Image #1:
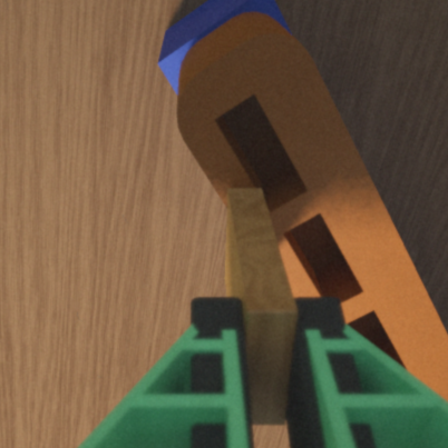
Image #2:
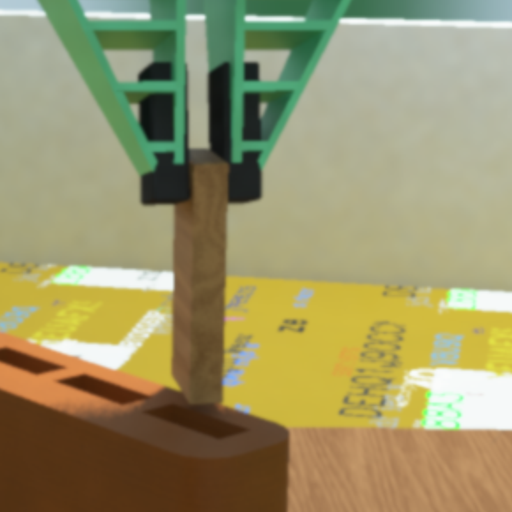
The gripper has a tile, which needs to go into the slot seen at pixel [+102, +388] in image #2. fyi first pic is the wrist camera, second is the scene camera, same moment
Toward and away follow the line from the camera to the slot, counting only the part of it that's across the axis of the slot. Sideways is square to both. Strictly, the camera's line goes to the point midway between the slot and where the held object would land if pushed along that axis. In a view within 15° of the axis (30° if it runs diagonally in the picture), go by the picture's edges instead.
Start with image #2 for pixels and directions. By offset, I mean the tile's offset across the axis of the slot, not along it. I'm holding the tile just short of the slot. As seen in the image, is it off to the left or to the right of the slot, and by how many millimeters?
To the right, 18.4 mm

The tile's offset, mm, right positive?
18.4 mm

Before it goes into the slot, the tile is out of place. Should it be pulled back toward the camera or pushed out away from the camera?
Pushed out
